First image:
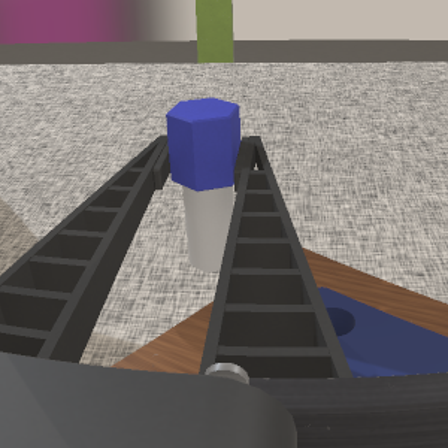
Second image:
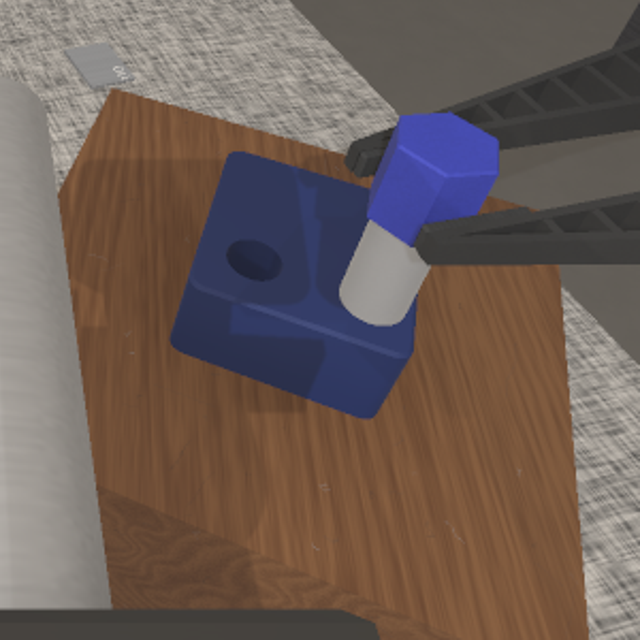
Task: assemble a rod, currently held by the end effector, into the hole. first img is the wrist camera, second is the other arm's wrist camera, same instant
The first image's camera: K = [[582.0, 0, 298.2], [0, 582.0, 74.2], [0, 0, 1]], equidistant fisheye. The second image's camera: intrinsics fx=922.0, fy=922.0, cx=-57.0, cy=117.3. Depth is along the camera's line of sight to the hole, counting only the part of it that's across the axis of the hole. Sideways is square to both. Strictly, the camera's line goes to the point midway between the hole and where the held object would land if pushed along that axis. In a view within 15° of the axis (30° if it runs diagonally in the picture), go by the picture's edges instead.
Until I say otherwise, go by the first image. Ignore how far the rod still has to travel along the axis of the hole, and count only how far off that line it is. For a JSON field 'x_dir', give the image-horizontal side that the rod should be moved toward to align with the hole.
right
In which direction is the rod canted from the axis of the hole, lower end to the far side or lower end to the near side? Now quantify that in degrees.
near side, 1°
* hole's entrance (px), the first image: [332, 321]
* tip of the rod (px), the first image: [212, 258]
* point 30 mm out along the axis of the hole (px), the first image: [335, 245]
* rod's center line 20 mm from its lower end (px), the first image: [208, 198]
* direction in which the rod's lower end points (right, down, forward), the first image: [0.00, 0.96, 0.27]
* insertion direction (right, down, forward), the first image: [0.00, 0.96, 0.29]
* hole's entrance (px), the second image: [254, 259]
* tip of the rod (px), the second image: [372, 299]
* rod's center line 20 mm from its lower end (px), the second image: [402, 238]
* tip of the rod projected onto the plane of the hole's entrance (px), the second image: [335, 370]
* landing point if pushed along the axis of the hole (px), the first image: [219, 325]
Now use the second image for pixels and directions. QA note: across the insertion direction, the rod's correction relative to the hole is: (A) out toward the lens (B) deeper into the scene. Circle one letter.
B
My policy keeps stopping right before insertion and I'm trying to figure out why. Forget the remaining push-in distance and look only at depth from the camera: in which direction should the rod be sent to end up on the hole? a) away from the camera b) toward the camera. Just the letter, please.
a
